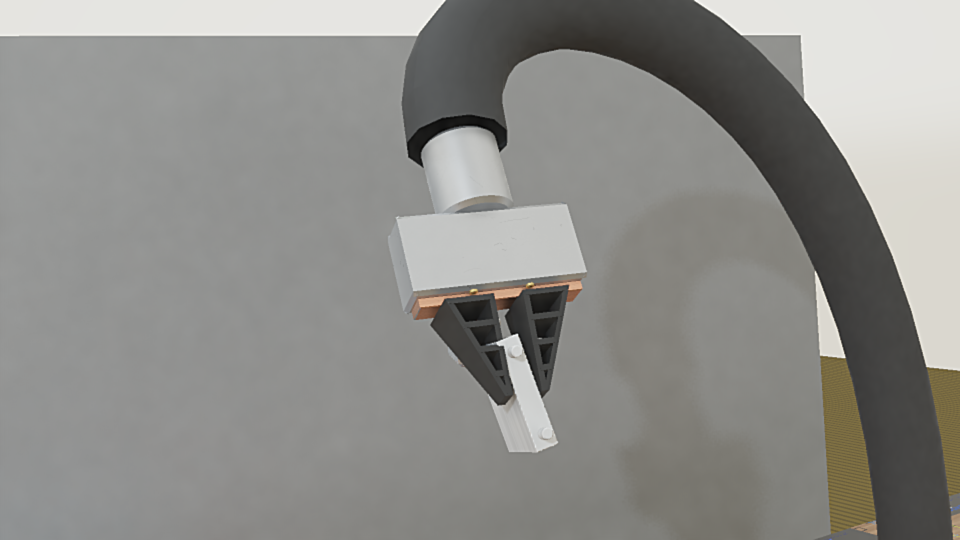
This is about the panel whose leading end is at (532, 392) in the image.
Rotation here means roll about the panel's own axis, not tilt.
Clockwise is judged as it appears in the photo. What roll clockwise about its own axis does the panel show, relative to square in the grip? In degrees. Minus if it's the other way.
-13
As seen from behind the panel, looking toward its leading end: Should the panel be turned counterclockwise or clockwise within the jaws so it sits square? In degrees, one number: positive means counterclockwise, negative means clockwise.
13
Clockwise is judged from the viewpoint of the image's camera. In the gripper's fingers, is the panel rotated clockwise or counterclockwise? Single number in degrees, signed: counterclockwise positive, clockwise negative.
13
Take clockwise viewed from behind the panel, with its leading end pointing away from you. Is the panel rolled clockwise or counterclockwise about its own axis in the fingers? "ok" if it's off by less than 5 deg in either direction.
clockwise
